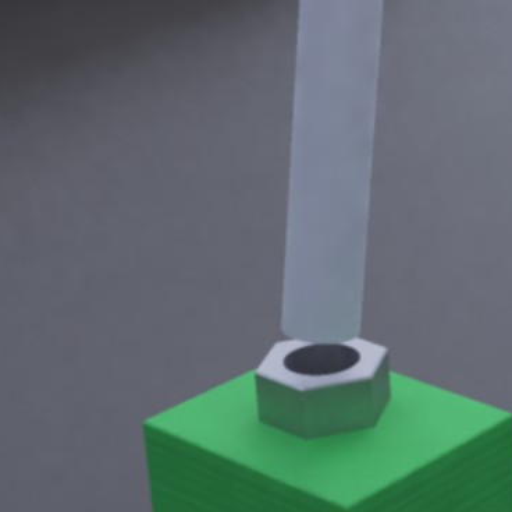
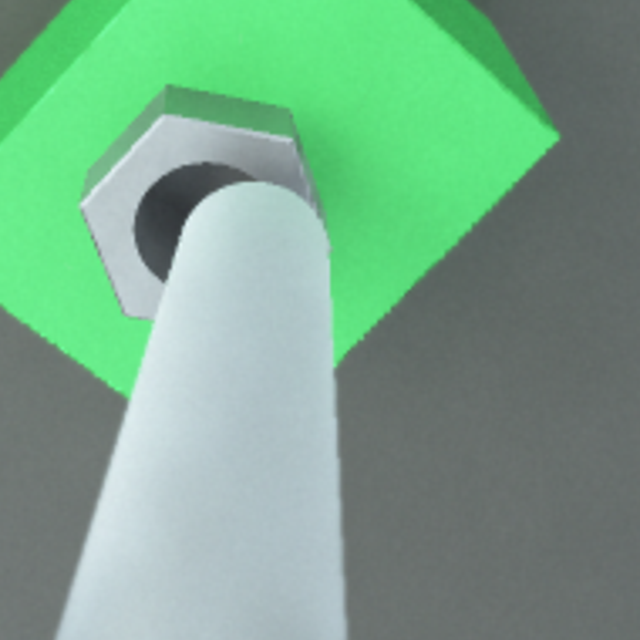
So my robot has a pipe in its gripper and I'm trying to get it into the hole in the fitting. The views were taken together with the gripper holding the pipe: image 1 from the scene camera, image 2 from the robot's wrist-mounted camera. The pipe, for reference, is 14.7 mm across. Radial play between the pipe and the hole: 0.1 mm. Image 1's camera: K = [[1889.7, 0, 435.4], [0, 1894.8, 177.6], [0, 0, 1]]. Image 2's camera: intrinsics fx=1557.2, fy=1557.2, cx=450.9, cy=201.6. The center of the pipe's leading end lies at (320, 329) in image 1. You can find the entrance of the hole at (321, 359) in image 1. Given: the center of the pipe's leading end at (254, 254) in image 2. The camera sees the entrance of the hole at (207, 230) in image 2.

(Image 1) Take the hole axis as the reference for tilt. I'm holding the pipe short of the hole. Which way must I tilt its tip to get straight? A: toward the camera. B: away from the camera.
B

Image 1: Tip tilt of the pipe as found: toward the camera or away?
As found, the tip is tilted 2° toward the camera.

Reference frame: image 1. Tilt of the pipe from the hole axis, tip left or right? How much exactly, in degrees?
left, 8 degrees

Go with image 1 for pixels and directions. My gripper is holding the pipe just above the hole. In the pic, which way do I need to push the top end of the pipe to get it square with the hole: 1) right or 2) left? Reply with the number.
2

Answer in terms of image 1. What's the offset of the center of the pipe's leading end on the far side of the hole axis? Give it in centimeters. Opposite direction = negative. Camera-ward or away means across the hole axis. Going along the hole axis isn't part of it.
-0.5

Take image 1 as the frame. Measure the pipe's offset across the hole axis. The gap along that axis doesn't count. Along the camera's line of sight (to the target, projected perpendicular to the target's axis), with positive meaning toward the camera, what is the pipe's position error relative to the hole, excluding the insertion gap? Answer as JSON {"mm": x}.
{"mm": 5}

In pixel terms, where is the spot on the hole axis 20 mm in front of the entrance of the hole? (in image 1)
(314, 261)

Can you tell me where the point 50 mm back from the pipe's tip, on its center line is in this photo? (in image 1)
(337, 68)

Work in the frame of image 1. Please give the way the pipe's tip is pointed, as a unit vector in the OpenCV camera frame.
[-0.08, 0.96, 0.28]

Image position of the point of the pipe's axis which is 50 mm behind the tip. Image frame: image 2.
(228, 456)

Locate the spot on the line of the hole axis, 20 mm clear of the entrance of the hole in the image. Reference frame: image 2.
(204, 313)

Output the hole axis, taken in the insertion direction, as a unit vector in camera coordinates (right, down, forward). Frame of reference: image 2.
[-0.13, -0.36, 0.92]

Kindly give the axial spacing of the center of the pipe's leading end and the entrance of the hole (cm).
0.8 cm

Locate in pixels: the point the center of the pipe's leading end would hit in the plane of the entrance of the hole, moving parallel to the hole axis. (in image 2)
(253, 223)

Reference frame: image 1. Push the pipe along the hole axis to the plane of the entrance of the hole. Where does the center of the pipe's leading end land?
(323, 369)

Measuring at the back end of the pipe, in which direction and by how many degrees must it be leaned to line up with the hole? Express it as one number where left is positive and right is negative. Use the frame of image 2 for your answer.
-3°

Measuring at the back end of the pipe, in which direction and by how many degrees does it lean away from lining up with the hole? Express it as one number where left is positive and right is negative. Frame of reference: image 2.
+3°

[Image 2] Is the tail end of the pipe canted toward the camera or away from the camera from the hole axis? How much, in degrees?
toward, 7 degrees
